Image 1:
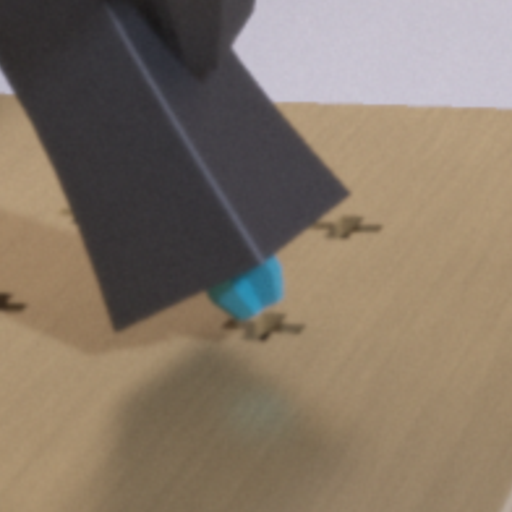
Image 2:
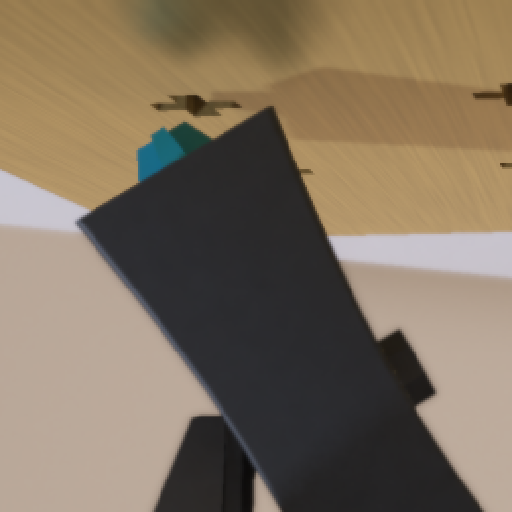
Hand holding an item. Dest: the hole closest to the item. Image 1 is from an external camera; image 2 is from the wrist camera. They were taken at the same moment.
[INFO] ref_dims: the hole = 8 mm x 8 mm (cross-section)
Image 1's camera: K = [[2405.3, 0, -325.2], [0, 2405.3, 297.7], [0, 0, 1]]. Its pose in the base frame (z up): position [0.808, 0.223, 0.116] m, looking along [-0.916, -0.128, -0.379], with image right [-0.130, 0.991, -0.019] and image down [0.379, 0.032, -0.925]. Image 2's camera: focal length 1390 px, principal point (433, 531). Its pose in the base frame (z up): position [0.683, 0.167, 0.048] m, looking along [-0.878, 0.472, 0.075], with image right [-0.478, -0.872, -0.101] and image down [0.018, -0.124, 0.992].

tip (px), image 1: (260, 309)
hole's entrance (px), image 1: (263, 326)
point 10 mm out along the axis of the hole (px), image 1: (260, 231)
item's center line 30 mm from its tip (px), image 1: (105, 42)
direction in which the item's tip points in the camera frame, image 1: [0.50, 0.87, -0.01]
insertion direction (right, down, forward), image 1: [0.11, 0.94, 0.33]
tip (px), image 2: (162, 137)
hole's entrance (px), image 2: (195, 106)
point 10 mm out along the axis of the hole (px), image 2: (197, 217)
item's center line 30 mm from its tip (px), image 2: (337, 435)
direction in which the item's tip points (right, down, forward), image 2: [-0.50, -0.86, -0.05]
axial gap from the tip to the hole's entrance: 3.9 mm
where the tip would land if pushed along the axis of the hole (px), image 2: (161, 91)
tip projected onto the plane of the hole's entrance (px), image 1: (261, 347)
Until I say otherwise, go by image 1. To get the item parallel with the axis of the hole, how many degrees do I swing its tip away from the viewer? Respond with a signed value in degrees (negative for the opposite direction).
13
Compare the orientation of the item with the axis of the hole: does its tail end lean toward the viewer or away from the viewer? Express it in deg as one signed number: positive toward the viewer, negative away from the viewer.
-13
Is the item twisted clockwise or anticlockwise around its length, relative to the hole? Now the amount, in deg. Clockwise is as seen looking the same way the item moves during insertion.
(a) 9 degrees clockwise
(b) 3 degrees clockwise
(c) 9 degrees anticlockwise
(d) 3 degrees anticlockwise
a
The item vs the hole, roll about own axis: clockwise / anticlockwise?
clockwise
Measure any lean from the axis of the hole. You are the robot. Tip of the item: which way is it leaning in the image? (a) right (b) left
a
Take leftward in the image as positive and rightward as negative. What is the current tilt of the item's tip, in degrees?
-27°
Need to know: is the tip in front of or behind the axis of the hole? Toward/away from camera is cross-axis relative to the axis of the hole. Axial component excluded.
in front
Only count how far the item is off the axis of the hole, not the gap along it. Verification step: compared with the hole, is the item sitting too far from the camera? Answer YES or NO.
NO
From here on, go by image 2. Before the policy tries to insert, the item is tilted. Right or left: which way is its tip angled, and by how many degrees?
Left, 30 degrees
